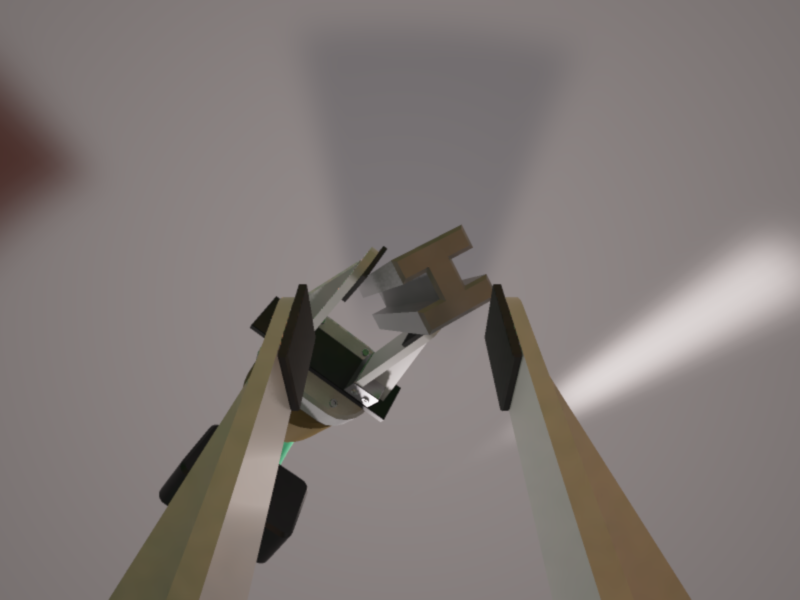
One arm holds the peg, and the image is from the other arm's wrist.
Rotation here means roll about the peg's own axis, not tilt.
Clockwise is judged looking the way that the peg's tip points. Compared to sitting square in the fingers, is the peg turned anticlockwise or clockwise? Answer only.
Anticlockwise
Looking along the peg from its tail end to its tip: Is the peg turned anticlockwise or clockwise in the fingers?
Anticlockwise
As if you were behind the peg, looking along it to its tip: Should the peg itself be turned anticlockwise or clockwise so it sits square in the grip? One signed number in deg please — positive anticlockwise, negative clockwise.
-25
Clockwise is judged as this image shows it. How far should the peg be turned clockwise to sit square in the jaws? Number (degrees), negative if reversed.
-25
